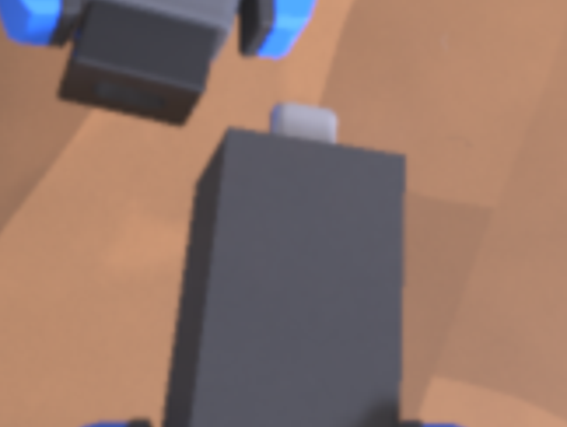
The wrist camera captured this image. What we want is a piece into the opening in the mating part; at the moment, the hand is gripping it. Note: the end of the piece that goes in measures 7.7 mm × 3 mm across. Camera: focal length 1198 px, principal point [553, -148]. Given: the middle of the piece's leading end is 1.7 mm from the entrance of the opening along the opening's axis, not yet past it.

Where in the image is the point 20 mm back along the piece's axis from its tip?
[290, 284]
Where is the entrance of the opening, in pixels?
[129, 95]
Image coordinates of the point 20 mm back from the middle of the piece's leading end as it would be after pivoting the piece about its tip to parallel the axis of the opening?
[276, 284]
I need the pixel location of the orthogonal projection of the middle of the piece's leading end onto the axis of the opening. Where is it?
[126, 109]
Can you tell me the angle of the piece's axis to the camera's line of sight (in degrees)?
61
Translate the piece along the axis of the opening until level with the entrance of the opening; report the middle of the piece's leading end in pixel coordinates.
[306, 97]
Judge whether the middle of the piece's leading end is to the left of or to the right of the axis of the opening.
right
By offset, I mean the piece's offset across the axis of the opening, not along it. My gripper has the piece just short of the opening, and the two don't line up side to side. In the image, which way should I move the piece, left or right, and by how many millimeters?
Left, 19.4 mm
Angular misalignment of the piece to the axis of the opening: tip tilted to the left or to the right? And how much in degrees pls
4° left
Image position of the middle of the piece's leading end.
[304, 111]
